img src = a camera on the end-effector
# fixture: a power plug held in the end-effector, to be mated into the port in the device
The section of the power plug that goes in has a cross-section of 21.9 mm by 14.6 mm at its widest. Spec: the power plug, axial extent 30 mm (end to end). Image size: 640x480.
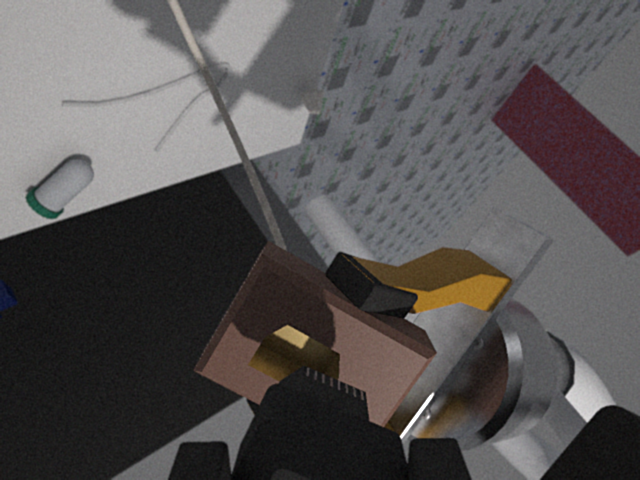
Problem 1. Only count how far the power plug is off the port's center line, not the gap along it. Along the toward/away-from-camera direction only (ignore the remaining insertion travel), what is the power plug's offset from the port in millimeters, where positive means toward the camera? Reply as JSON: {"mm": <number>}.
{"mm": -1.8}
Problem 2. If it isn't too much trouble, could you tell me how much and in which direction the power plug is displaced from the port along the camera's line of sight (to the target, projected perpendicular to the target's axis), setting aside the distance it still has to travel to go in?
1.8 mm away from the camera
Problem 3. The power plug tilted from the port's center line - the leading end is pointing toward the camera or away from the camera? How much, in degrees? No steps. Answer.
Toward, 1°
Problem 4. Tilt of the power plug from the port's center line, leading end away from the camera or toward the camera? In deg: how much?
Toward, 1°
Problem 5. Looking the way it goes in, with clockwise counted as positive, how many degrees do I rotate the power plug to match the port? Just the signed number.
+6
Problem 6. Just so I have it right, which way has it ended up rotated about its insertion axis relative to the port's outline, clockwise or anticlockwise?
Anticlockwise
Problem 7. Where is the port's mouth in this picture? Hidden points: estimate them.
(299, 362)
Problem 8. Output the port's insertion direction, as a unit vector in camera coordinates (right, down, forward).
[0.01, -0.23, 0.97]
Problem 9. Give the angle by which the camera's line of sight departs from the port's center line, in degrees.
29°
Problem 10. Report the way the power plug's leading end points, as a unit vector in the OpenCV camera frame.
[0.02, -0.24, 0.97]
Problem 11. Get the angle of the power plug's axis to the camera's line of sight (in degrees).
34°
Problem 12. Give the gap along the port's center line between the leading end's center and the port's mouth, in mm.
14.9 mm
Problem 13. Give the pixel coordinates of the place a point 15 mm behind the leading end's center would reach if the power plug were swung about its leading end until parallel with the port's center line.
(321, 449)
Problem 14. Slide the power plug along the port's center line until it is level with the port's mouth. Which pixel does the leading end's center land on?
(321, 369)
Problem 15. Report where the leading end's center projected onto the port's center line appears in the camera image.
(295, 395)
